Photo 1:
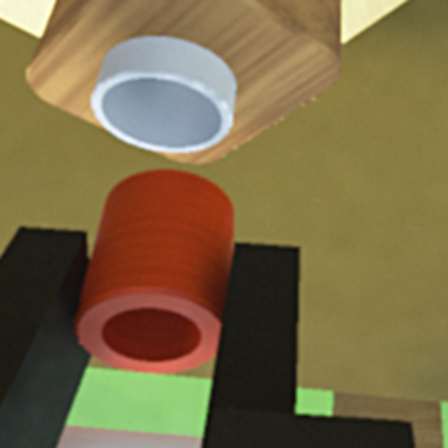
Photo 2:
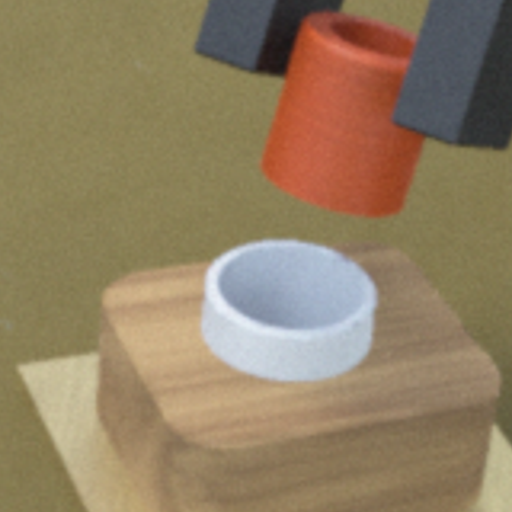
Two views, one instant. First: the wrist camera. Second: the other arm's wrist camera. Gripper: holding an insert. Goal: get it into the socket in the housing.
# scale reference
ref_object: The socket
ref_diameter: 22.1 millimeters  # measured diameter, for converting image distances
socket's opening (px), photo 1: (162, 115)
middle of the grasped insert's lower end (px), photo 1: (170, 214)
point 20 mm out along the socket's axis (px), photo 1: (140, 214)
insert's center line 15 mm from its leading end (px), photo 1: (158, 292)
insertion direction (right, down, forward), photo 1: [0.05, -0.80, 0.60]
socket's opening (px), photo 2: (291, 286)
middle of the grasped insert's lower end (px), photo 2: (332, 183)
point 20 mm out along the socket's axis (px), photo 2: (304, 170)
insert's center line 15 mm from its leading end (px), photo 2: (362, 86)
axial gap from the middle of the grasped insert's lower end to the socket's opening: 19.6 mm
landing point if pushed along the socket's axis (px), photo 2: (318, 298)
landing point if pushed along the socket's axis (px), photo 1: (188, 118)
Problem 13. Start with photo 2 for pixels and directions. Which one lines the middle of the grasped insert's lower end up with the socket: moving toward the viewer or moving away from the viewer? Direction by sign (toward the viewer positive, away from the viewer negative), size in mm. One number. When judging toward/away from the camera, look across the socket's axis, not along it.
-2.2
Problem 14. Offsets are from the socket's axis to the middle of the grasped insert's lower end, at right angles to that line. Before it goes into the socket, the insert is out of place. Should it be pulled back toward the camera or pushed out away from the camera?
Pushed out
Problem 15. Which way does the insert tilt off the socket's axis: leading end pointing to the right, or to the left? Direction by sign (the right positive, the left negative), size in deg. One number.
-9.9
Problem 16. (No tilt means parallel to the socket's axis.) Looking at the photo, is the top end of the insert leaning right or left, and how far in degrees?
Right, 9.9°
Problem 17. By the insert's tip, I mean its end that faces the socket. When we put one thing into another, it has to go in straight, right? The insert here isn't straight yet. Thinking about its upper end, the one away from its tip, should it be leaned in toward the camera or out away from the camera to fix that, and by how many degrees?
In toward the camera, 11.0 degrees.
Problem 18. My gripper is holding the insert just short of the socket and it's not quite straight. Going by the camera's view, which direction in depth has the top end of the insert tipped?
Away from the camera
